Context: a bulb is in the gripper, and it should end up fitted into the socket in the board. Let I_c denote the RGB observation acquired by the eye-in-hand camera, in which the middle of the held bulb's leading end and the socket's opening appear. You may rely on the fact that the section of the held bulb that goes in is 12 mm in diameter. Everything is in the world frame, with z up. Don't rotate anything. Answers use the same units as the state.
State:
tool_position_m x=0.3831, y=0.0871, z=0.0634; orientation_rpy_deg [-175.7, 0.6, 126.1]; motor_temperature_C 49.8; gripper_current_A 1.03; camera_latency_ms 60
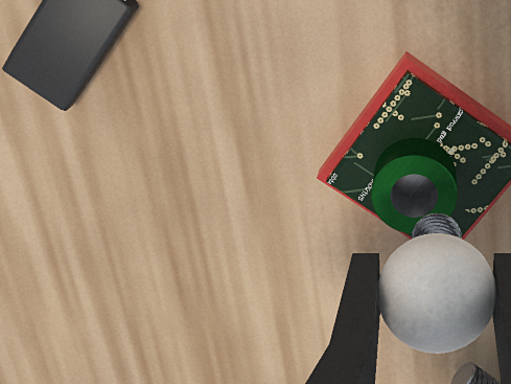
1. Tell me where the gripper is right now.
x=0.3831, y=0.0871, z=0.0634
